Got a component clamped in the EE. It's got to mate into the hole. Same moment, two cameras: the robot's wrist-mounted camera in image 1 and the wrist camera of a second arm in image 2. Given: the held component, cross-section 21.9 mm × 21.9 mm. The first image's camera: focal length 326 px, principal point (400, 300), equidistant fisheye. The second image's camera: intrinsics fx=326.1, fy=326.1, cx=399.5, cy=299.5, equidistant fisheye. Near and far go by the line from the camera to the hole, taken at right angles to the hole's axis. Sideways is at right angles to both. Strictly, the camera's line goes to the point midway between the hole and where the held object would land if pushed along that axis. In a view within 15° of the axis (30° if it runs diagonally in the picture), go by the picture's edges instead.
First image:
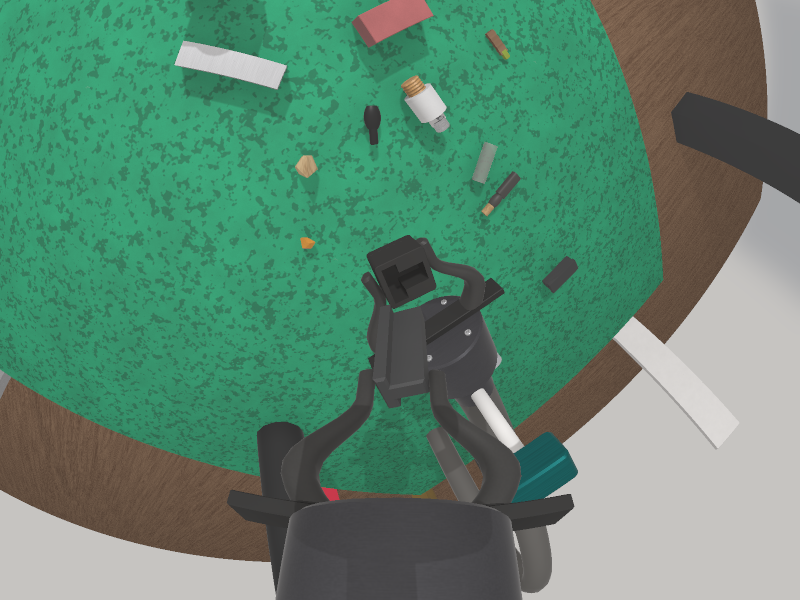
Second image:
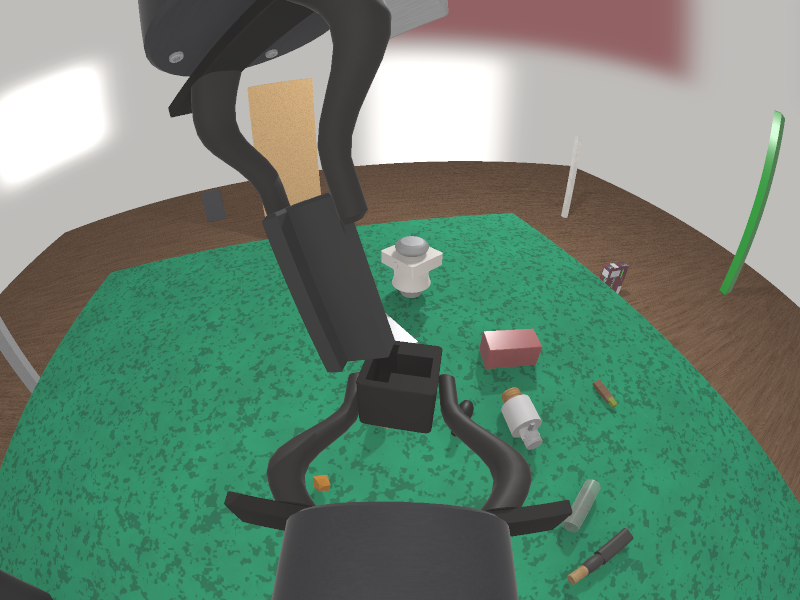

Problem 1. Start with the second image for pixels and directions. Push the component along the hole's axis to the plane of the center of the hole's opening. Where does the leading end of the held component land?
(366, 381)
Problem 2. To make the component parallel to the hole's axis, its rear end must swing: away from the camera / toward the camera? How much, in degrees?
Toward, 6.0°
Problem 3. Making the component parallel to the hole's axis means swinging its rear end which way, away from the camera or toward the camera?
Toward
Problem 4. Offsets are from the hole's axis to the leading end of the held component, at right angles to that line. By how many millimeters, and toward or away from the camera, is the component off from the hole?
10.6 mm toward the camera.
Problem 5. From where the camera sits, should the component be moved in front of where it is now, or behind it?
behind
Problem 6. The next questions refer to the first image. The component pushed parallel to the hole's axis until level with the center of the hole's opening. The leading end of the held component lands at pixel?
(397, 304)
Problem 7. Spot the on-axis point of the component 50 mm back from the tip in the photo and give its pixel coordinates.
(403, 379)
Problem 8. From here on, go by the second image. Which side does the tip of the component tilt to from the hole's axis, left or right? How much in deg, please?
Right, 17.7°
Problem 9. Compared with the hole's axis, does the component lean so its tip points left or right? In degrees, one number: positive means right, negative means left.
17.7
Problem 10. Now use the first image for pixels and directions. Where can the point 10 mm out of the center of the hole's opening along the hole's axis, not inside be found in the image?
(412, 286)
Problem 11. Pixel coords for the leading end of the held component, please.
(404, 315)
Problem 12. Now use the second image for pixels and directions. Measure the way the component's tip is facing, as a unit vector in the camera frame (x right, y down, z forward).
[0.28, 0.88, 0.39]
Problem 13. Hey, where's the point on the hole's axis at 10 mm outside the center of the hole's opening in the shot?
(402, 344)
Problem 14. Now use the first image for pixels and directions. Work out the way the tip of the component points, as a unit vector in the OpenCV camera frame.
[0.01, -0.56, 0.83]
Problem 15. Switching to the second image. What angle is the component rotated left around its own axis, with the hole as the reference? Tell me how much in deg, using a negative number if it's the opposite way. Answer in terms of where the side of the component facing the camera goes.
1.5
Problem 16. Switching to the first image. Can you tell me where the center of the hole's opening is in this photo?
(407, 278)
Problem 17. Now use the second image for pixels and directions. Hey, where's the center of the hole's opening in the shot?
(402, 363)
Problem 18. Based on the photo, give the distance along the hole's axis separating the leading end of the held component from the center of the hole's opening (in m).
0.0137 m
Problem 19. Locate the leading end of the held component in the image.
(365, 354)
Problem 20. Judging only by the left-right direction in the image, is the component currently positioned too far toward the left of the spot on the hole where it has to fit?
Yes
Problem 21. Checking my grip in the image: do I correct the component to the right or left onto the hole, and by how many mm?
Right, 14.4 mm
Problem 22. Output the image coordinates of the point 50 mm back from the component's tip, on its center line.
(314, 223)
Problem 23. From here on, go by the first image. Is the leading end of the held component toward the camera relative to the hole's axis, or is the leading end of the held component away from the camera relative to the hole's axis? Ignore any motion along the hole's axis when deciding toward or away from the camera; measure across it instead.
Away
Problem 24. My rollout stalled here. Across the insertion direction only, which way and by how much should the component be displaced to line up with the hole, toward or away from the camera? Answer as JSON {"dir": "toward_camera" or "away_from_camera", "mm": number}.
{"dir": "toward_camera", "mm": 11.3}
